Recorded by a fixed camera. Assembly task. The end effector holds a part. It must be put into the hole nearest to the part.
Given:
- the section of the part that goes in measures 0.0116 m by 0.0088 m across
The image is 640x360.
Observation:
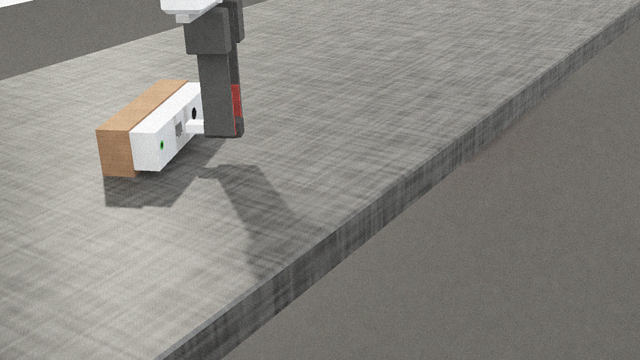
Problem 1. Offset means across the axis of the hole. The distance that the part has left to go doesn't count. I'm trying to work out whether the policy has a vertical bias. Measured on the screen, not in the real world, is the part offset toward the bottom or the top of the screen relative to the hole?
Top
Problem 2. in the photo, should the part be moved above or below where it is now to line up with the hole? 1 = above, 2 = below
2
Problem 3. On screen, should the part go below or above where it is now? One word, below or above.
below
